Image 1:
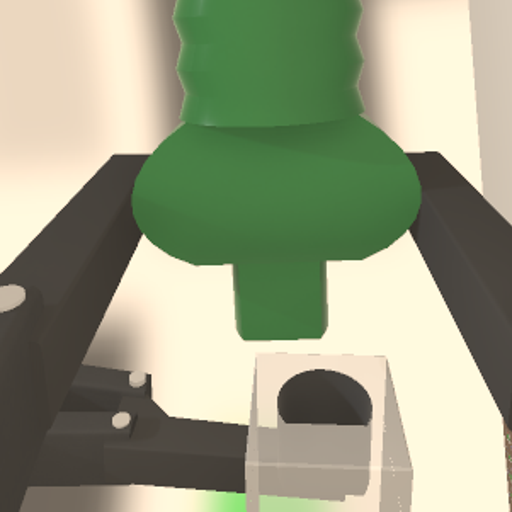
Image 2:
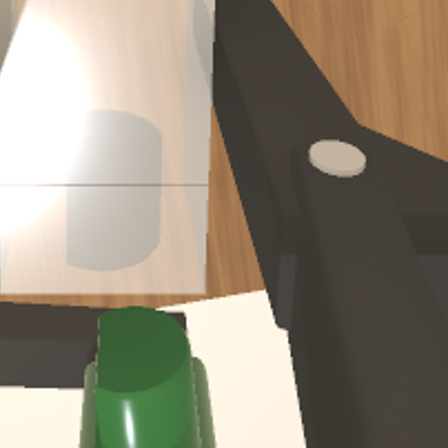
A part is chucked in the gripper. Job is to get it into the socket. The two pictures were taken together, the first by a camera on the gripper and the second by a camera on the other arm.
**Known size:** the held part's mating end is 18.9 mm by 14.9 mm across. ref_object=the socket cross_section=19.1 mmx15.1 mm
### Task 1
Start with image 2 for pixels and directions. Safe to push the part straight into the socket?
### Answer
No. Swing the part's tail end 6 deg left and 2 deg farther from the camera, pivoting on its leading end. Turn it 2 deg clockwise, as seen from its tail end. Move the part 4.6 mm left and 8.4 mm farther from the camera. Then guide it straight in.
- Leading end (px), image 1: (282,326)
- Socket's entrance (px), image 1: (324,402)
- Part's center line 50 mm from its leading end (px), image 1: (270,82)
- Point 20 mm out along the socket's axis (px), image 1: (325,316)
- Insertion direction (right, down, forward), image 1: [0.01, 0.97, 0.25]
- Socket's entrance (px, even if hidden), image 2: (102,231)
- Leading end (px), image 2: (130,346)
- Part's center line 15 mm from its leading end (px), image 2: (139,427)
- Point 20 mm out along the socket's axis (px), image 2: (102,335)
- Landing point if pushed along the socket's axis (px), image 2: (131,266)
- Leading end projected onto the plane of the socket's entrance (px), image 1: (282,385)
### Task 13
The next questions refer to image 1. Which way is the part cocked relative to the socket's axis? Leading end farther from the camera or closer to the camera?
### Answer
Closer
